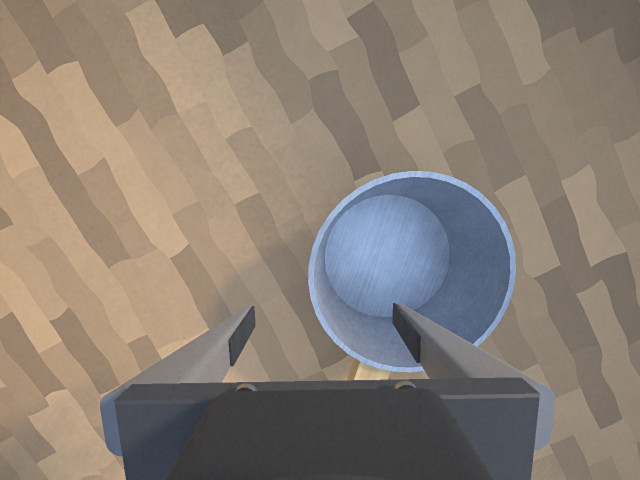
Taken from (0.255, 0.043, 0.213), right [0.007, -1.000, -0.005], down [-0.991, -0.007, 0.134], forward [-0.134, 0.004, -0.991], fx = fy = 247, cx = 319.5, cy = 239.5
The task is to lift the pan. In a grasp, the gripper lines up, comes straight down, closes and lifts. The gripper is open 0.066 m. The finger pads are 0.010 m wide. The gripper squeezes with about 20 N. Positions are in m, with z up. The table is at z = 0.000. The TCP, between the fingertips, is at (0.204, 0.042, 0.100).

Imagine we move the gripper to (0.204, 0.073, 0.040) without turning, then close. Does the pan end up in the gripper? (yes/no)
yes
